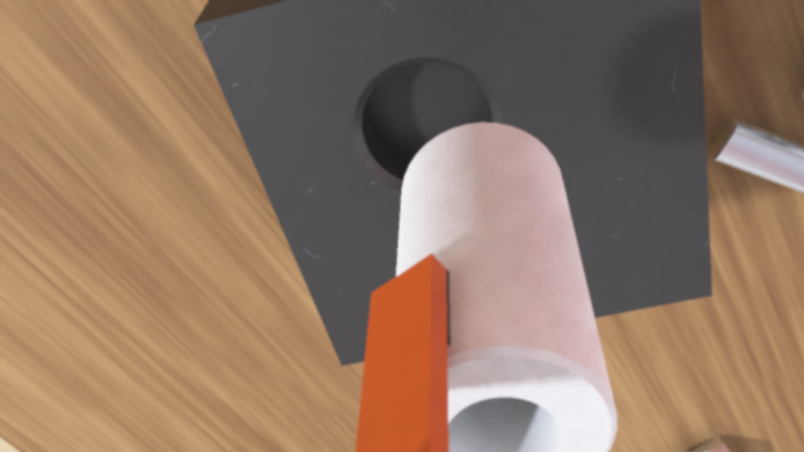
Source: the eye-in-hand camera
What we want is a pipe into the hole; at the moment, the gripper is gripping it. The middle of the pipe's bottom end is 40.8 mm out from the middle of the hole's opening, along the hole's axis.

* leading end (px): (482, 197)
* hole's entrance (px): (427, 131)
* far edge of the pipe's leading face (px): (483, 263)
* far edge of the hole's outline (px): (430, 189)
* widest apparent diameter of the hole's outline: 132 px
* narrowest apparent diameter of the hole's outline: 121 px
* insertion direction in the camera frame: [-0.01, -0.64, 0.77]
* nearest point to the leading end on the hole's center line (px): (426, 230)
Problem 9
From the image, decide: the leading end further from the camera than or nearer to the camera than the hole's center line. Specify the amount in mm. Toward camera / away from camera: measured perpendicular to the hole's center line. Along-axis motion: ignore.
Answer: 6.5 mm nearer
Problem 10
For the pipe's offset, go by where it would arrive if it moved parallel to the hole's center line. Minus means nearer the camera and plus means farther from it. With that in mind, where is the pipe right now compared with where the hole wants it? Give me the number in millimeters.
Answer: -6.5 mm
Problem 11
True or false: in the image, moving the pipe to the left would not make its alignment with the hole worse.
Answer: True
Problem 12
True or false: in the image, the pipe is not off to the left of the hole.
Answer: True
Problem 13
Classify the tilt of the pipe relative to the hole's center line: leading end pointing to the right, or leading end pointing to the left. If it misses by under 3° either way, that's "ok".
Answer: ok
